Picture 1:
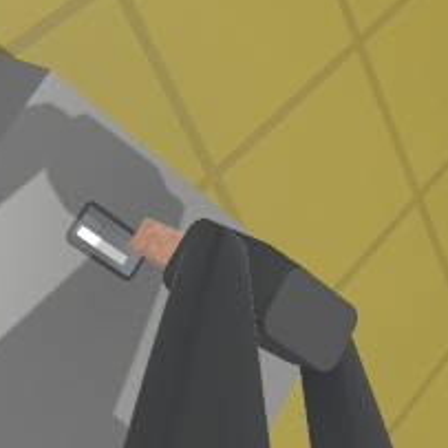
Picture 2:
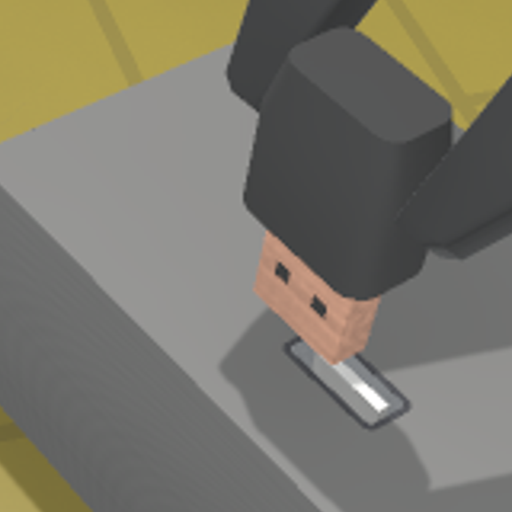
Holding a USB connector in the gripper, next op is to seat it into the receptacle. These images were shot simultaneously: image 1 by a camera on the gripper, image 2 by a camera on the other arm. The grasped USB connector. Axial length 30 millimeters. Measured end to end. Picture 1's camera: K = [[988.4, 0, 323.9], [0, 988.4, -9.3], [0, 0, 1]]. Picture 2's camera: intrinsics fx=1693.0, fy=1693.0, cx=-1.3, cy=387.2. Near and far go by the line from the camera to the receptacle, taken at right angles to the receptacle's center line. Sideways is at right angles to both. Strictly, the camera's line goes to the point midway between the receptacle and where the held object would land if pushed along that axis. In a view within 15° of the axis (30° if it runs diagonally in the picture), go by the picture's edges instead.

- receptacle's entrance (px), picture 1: [109, 241]
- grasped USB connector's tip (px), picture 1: [165, 250]
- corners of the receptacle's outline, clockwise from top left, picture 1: [90, 205], [147, 246], [128, 277], [69, 236]
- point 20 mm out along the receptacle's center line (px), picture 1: [198, 286]
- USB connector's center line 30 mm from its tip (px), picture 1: [312, 319]
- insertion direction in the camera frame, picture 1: [-0.70, -0.10, 0.71]
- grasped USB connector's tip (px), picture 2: [308, 319]
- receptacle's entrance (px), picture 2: [346, 376]
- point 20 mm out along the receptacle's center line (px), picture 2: [382, 231]
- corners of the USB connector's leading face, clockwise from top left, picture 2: [251, 291], [285, 273], [366, 349], [331, 368]
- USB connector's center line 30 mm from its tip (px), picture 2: [369, 84]
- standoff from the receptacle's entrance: 6.2 mm
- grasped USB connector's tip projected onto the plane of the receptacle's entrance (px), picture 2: [298, 361]
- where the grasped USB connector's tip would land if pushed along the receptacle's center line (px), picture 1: [139, 238]
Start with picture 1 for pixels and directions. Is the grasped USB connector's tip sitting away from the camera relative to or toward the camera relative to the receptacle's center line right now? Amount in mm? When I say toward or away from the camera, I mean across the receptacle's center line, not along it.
away, 4.5 mm
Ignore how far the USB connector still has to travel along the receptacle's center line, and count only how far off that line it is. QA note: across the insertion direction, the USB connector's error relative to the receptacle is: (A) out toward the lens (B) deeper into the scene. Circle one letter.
B
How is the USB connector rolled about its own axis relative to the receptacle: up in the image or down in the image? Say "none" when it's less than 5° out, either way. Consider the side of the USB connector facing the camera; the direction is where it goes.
none
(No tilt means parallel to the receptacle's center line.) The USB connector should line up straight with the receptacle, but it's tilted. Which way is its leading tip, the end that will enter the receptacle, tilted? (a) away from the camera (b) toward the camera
a
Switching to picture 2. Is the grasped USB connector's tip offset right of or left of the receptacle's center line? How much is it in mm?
left, 4.9 mm
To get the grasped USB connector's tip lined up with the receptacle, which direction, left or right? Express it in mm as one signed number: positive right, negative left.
+4.9
